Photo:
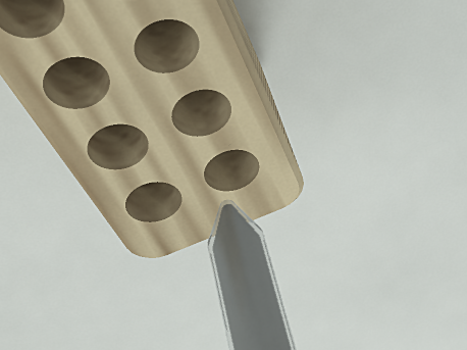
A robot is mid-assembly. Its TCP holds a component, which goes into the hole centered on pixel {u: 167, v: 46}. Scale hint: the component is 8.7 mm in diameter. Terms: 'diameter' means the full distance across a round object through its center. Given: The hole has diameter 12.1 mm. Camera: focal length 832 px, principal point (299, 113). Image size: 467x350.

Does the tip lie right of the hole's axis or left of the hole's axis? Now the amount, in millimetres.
3.3 mm right
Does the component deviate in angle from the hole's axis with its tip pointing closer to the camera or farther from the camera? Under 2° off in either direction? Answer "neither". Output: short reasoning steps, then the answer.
If it were straight, the component would be seen about 47° from end-on
It's seen about 47° from end-on
Its back end leans 47 - 47 = 0°
Final answer: neither
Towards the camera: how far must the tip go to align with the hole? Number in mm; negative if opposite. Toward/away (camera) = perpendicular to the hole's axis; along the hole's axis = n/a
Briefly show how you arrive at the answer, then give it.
Tip at (226, 204), hole at (167, 46)
Gap along the axis ≈ 36.7 mm
Pushed straight in, it lands at (190, 67)
Its miss has a component of 25.7 px farther from the camera
Scale that way ≈ 4.32 px/mm
Offset = 25.7 / 4.32 = 5.9 mm
Final answer: 5.9
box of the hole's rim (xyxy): [133, 19, 199, 73]
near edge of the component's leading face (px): (225, 199)
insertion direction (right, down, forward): [-0.25, -0.63, 0.74]
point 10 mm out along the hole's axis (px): (174, 79)
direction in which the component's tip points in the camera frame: [-0.24, -0.63, 0.74]
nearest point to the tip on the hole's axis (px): (199, 183)
